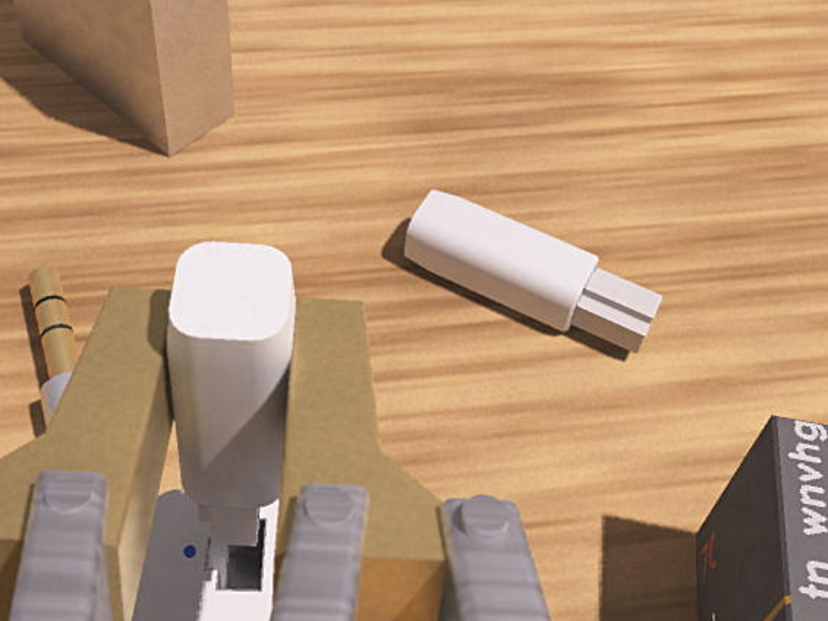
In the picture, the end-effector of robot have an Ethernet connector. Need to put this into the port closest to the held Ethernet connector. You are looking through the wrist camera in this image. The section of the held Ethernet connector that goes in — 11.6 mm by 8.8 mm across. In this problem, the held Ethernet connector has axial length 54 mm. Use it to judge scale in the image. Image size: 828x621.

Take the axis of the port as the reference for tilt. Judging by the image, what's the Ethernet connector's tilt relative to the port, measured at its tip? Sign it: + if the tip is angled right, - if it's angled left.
-2°
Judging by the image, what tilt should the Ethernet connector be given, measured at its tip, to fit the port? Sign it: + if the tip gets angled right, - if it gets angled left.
2°
